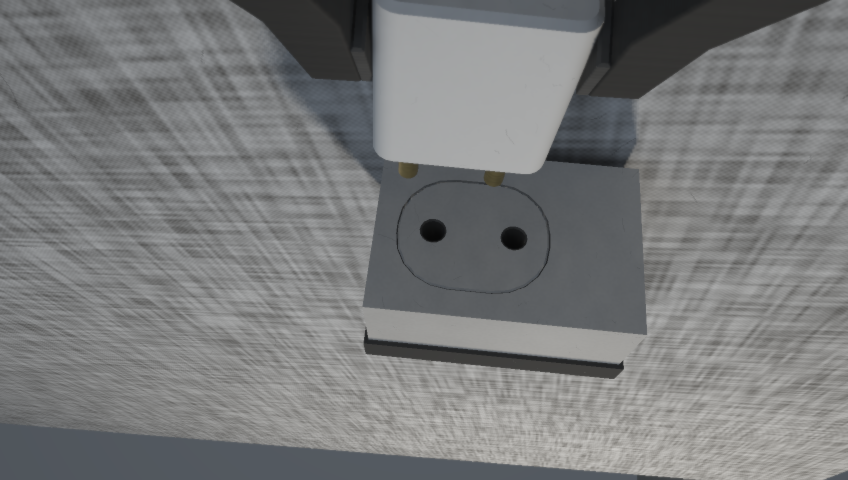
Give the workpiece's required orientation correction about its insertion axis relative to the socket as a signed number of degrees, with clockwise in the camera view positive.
2°
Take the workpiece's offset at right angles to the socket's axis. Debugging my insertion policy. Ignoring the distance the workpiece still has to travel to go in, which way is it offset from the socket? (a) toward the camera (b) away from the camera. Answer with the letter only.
b
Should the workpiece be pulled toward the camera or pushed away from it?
pulled
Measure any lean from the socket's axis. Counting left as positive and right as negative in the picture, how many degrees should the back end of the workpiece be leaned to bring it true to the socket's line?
3°
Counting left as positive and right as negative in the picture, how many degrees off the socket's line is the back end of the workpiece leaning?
-3°
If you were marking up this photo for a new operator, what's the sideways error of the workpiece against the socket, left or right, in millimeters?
Left, 6.9 mm
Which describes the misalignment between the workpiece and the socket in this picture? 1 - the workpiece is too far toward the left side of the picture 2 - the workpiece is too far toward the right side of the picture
1
